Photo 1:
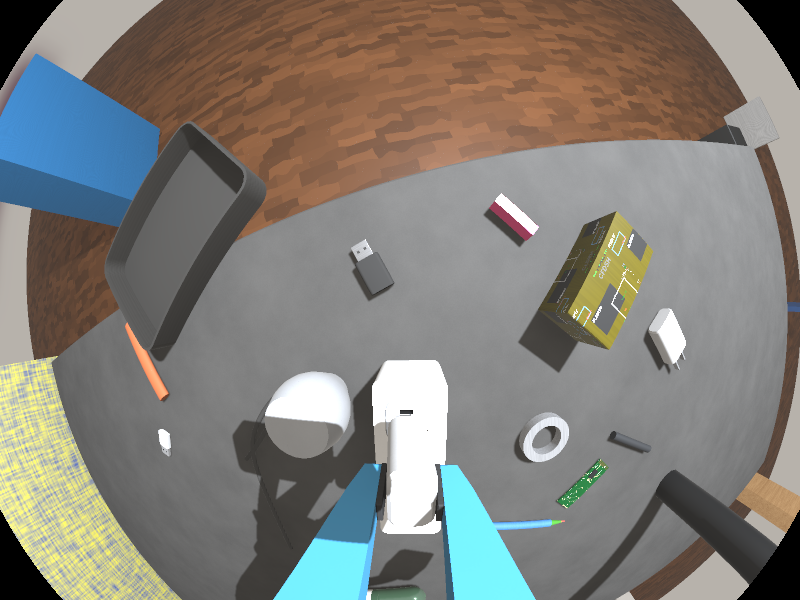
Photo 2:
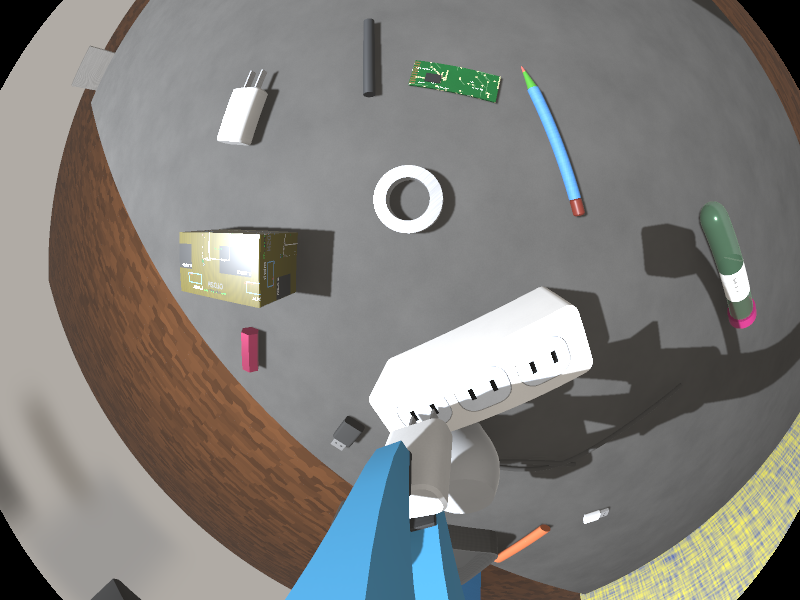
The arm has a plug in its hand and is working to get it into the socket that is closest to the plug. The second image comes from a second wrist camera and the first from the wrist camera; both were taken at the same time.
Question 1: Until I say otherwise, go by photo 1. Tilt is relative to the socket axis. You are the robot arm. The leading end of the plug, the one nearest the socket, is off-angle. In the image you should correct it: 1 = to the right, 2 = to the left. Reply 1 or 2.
1
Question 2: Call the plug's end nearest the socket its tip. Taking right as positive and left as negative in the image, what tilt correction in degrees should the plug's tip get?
4°
